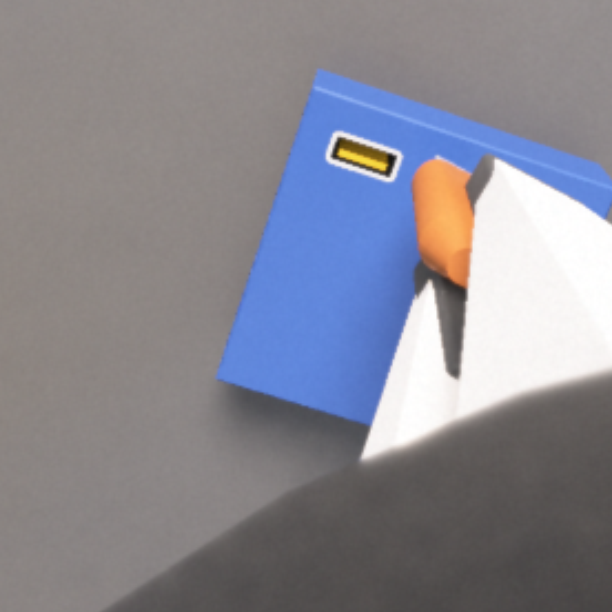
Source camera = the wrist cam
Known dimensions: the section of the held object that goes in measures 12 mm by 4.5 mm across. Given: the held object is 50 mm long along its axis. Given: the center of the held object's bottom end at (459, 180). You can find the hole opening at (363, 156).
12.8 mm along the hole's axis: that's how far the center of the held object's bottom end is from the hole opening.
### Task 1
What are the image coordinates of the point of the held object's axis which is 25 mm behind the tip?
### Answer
(471, 221)

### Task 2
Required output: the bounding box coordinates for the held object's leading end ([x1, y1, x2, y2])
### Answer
[423, 154, 494, 206]

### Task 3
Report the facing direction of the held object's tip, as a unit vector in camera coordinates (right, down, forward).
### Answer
[0.01, -0.25, 0.97]

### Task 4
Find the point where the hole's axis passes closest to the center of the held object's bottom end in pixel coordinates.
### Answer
(363, 176)

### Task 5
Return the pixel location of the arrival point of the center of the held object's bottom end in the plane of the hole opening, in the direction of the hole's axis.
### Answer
(453, 160)

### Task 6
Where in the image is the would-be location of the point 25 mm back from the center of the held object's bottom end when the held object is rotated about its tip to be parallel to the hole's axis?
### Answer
(473, 228)

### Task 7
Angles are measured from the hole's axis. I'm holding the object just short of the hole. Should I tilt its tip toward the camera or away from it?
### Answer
Toward the camera.

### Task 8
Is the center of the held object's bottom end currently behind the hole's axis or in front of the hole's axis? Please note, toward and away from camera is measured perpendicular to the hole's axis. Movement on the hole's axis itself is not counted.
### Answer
behind

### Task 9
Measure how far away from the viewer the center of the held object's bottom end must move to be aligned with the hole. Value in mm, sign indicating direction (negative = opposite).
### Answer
-3.2

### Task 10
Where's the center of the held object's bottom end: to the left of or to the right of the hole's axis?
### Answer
right

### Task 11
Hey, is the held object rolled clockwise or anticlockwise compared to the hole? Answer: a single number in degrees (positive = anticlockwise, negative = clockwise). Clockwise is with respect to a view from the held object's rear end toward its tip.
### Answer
-10
